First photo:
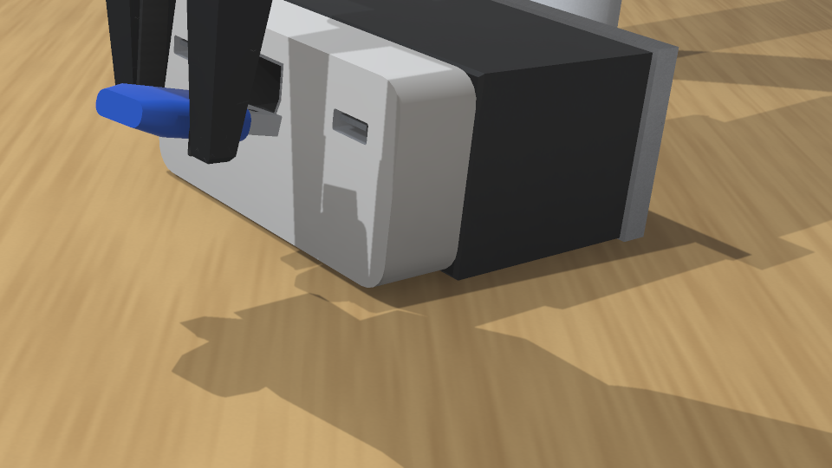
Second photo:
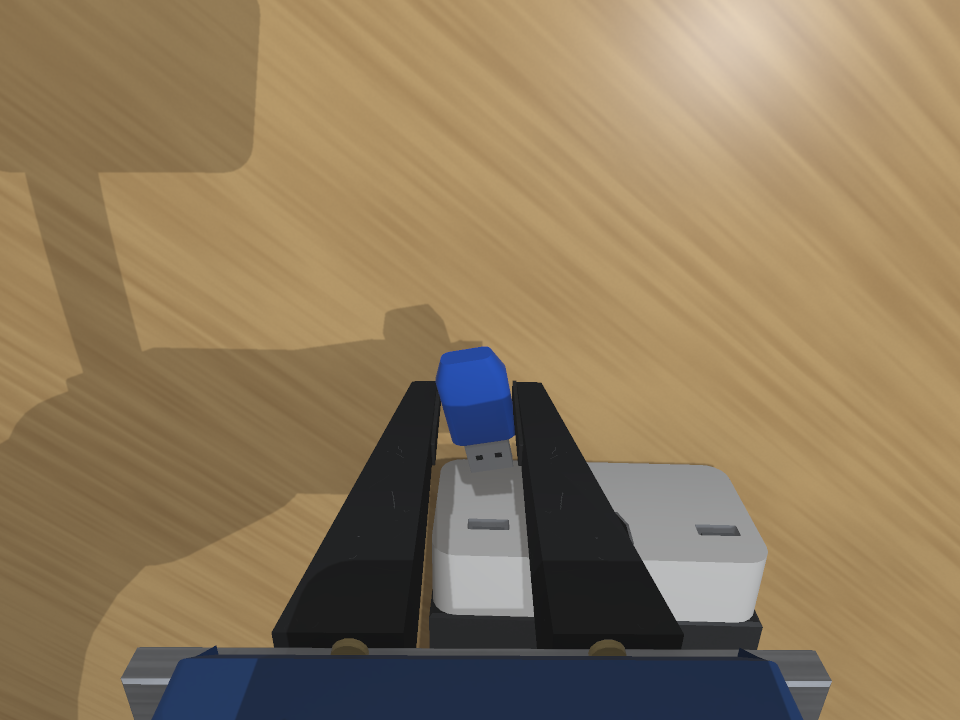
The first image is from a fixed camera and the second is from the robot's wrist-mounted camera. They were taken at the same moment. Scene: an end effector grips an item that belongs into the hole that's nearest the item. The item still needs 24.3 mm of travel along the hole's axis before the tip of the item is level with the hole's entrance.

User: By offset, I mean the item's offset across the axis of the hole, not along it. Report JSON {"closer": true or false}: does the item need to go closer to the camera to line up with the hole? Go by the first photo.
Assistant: {"closer": false}

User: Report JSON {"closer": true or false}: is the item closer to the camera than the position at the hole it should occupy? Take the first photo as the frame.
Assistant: {"closer": true}

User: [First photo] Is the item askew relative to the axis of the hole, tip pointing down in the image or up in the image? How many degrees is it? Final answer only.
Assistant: Down, 8°

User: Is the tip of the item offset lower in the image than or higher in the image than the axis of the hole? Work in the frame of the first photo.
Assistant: Higher

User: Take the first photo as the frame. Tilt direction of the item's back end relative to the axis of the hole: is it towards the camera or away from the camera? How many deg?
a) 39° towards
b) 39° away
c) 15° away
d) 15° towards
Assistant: d

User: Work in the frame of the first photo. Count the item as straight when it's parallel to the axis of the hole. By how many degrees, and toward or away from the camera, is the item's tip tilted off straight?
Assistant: 15 degrees, away from the camera.

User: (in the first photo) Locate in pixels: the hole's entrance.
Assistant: (349, 126)

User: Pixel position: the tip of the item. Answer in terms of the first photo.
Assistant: (260, 119)

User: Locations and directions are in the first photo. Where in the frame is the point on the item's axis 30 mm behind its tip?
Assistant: (155, 111)

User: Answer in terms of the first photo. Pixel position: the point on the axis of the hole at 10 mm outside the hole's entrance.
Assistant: (314, 131)

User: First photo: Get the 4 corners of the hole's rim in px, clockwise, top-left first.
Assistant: (333, 107), (368, 123), (366, 145), (331, 129)

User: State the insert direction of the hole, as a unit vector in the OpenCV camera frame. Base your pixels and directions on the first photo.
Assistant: [0.75, -0.17, 0.64]

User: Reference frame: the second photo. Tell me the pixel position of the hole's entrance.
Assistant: (488, 524)

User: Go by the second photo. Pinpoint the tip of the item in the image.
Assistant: (492, 464)

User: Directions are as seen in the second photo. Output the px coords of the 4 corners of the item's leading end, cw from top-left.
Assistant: (471, 461), (512, 455), (513, 467), (471, 473)

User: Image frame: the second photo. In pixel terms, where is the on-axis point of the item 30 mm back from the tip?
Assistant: (472, 383)

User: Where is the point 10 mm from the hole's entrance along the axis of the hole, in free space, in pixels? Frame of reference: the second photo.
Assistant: (489, 497)

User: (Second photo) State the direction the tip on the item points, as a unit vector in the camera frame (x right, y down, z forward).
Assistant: [0.18, 0.78, 0.60]

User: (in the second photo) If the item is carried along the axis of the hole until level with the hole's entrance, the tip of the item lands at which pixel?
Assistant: (490, 533)

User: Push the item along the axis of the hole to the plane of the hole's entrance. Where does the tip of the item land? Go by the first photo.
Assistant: (350, 107)

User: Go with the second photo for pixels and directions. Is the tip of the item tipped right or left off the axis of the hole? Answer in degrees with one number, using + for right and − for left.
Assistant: +11

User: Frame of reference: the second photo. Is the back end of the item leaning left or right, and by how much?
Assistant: Left, 11°
